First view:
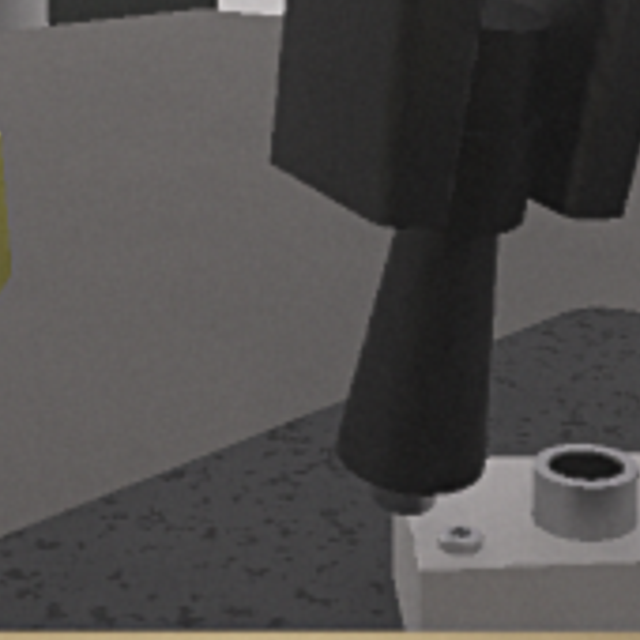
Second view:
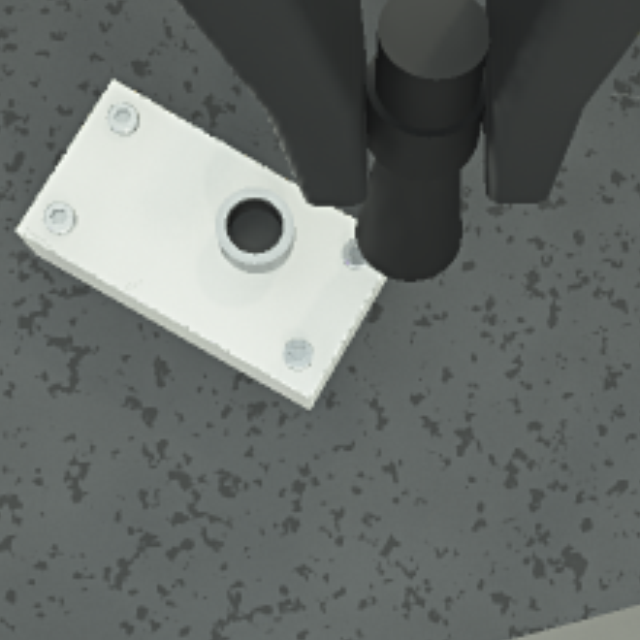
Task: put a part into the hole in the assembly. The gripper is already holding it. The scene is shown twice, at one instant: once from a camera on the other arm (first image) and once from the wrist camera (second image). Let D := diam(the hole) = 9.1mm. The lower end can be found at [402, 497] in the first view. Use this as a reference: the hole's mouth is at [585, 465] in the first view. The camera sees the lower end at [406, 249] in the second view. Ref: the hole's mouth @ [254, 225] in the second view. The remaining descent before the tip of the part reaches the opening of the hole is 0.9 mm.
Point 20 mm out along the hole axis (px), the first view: [590, 309]
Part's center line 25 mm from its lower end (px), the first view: [435, 303]
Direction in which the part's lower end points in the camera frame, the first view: [-0.15, 0.95, 0.29]
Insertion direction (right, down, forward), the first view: [-0.01, 0.99, 0.15]
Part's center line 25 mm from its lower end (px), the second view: [416, 173]
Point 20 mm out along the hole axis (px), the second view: [249, 188]
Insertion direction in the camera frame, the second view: [-0.11, 0.11, 0.99]
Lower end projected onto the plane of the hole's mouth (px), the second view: [406, 250]
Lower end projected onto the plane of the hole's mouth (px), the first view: [402, 504]

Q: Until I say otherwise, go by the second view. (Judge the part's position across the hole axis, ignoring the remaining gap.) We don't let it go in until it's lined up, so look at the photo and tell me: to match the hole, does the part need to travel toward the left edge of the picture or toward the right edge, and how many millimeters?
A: Toward the left edge, 26 mm

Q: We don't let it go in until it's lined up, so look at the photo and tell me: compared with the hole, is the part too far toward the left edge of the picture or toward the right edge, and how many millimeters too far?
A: Toward the right edge, 26 mm

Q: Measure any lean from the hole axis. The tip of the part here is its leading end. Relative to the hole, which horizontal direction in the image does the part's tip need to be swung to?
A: Left

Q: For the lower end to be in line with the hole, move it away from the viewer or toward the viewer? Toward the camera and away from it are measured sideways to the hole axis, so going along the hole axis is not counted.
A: Away

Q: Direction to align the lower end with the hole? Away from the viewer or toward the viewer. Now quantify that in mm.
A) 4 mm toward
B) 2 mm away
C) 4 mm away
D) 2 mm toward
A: B

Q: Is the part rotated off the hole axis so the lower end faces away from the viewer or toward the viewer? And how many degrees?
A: 11° toward

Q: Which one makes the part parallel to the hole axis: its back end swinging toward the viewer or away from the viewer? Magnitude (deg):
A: 11° toward

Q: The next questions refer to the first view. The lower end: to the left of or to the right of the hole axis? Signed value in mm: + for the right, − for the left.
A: -22
